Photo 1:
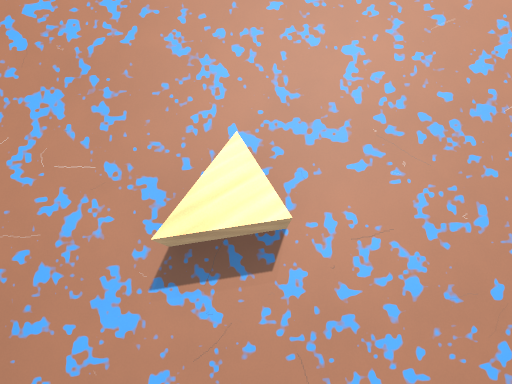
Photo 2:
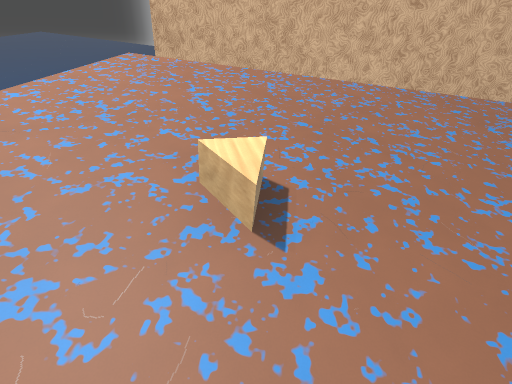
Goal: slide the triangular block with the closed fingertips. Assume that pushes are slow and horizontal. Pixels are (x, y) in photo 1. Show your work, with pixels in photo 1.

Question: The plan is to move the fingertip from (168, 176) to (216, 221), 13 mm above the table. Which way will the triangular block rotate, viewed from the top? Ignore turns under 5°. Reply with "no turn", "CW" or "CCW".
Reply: Center of mass: (229, 202)
Looking along the push, its line passes 11 mm right of the center of mass.
Pushing on the right turns it counterclockwise.
Answer: CCW
